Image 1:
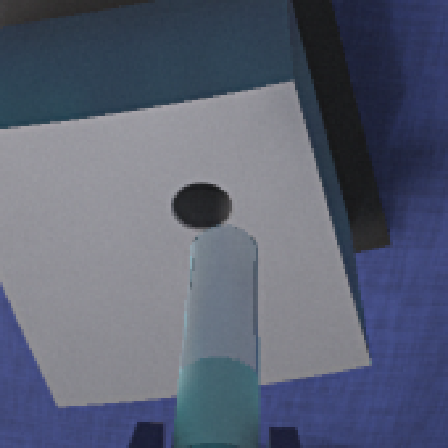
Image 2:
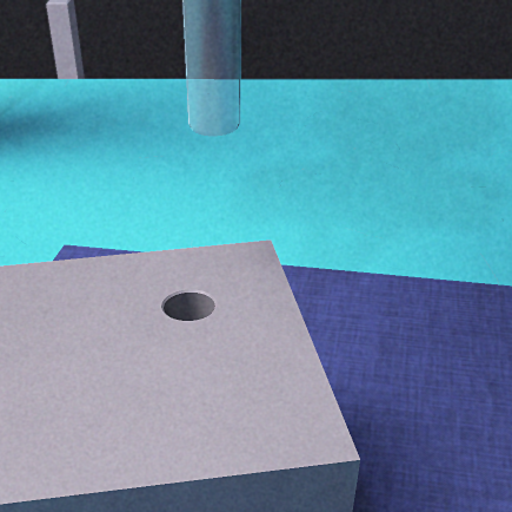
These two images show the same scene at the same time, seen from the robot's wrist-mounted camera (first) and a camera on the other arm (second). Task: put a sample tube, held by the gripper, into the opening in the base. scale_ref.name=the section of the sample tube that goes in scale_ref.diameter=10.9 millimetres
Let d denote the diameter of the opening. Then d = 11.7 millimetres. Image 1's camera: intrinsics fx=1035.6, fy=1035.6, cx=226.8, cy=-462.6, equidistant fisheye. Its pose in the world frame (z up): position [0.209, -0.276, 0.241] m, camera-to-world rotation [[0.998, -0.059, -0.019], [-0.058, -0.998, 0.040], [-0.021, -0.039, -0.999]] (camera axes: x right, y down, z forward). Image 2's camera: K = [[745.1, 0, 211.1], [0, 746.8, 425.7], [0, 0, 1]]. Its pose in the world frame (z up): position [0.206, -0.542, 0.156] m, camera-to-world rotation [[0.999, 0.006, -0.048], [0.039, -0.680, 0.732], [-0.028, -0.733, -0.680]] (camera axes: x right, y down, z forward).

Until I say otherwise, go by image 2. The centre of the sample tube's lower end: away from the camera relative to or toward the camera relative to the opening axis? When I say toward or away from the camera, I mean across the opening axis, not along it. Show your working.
Image 2: leading end at (214, 126), opening at (189, 304)
Image 1: leading end at (224, 247), opening at (202, 207)
Let g be the gap along the axis, d the offset away from image 2's camera, and s the offset to the right in image 2
s ≈ 7.1 mm
In image 2 it looks 36.3 mm out along the axis: 0.83 g + 0.55 d - 0.01 s = 36.3
In image 1 it looks 6.8 mm out along the axis: 0.57 g - 0.8 d - 0.16 s = 6.8
Solving: g = 34.2 mm, d = 14.5 mm
=> Away
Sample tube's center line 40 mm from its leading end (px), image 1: (217, 412)
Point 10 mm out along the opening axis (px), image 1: (200, 235)
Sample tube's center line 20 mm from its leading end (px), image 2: (212, 21)
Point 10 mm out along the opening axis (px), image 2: (187, 265)
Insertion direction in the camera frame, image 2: [0.03, 0.73, 0.68]
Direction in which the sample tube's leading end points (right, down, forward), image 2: [0.03, 0.73, 0.68]
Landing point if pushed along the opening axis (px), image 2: (218, 269)
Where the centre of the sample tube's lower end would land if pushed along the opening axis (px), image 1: (228, 146)

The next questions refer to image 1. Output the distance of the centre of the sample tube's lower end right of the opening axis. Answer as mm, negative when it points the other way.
4.4

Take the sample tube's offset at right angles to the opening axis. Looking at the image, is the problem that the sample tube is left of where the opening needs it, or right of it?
It's right of it.
